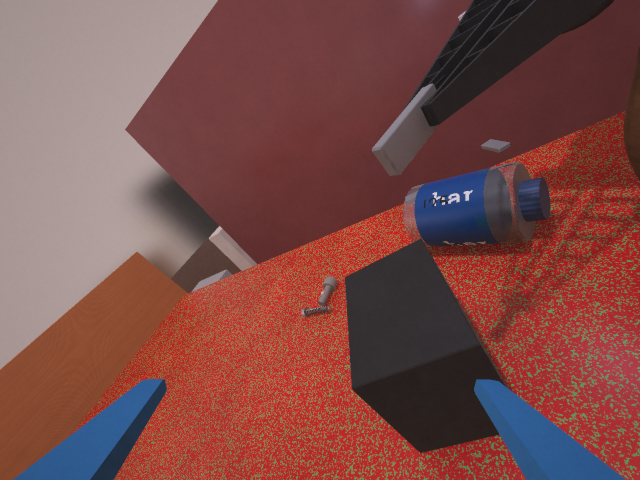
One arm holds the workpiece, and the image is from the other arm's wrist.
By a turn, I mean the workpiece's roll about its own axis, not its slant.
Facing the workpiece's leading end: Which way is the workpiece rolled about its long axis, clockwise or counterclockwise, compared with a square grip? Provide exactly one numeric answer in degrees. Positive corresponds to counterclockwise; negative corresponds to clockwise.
0
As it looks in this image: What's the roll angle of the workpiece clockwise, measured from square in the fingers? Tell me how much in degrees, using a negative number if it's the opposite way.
0
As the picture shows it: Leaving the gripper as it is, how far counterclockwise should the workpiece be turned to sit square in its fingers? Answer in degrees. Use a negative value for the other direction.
0
